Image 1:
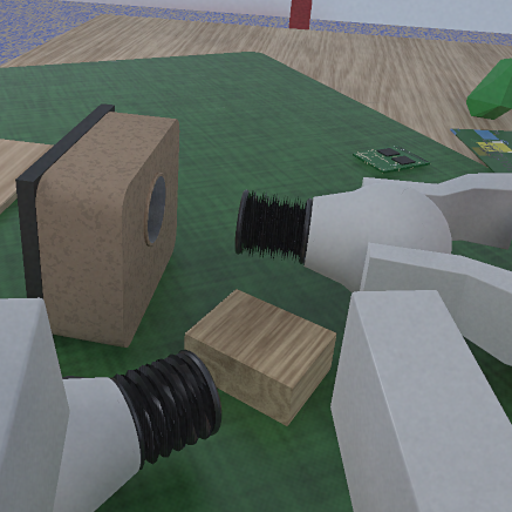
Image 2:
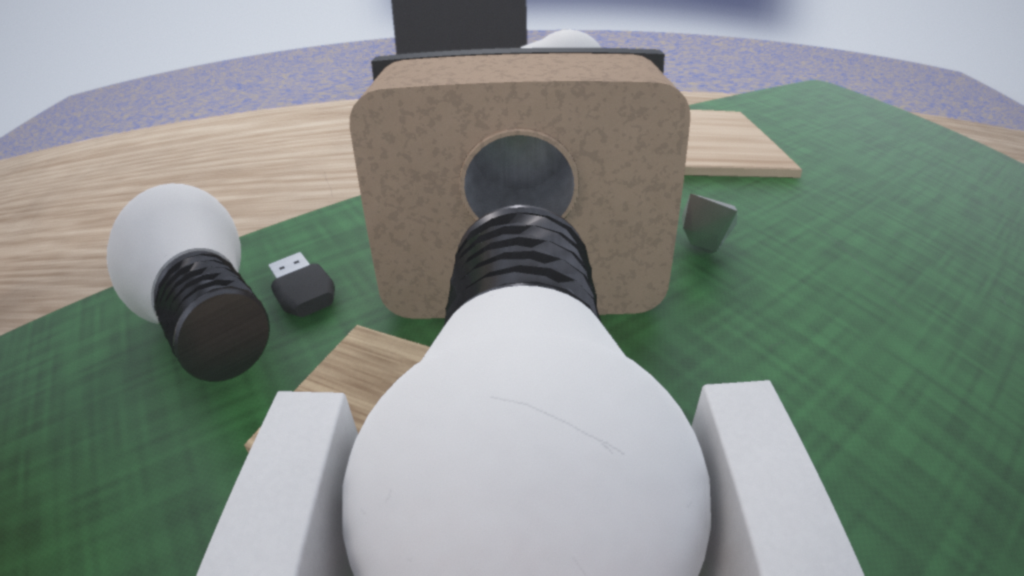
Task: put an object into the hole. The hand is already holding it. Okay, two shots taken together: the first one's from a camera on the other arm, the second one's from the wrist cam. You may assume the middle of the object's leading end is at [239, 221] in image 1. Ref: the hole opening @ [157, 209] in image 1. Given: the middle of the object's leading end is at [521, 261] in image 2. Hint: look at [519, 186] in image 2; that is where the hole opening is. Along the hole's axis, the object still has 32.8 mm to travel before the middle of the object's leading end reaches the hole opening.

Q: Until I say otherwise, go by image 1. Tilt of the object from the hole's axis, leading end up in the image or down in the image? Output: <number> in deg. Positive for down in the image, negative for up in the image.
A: -0.4
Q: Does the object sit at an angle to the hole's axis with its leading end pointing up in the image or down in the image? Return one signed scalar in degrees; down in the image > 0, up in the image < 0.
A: -0.4
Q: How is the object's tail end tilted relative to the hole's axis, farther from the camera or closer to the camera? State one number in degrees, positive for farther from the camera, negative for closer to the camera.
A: 0.2
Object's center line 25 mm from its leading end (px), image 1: [305, 231]
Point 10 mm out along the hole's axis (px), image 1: [181, 212]
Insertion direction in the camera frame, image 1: [-0.97, -0.13, 0.19]
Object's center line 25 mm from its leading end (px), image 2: [523, 349]
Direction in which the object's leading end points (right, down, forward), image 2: [0.00, -0.59, 0.81]
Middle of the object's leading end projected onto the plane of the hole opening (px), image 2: [519, 187]
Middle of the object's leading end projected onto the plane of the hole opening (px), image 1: [157, 209]
